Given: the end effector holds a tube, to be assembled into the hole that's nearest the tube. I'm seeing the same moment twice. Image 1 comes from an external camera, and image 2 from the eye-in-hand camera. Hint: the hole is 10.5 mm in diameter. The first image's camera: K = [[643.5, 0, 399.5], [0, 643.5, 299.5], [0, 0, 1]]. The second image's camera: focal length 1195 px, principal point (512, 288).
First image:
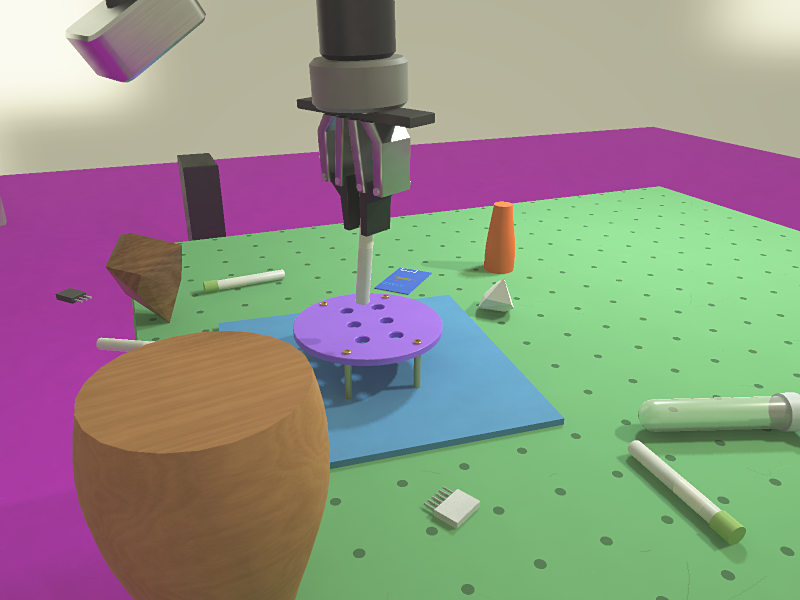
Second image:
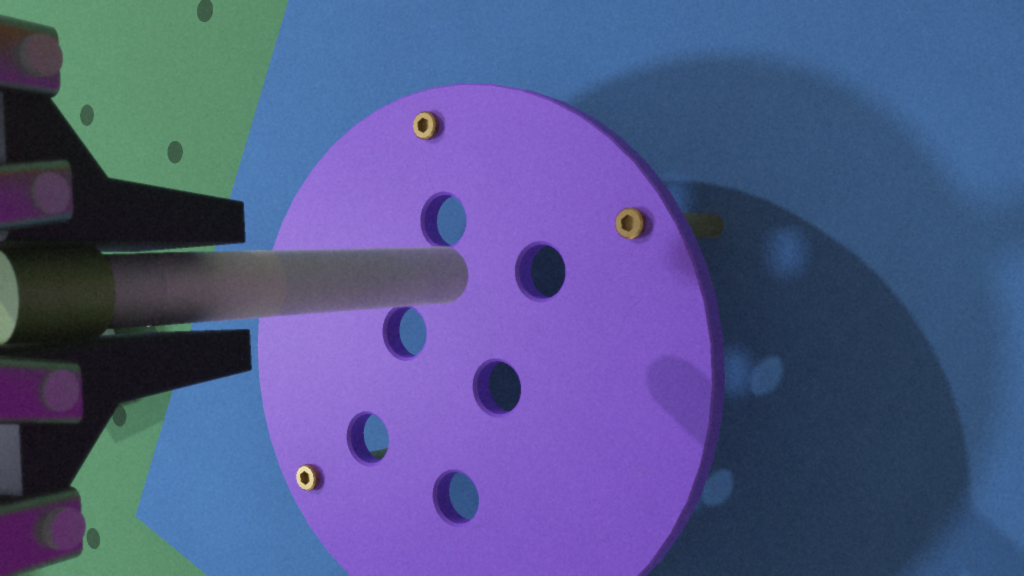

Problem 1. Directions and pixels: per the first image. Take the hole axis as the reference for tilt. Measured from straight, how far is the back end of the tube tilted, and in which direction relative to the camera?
5°, away from the camera
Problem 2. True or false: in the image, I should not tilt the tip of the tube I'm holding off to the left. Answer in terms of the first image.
True
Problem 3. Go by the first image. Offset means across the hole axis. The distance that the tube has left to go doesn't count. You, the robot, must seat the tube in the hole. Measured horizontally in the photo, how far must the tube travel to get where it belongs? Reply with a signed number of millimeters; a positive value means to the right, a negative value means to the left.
-0.6 mm
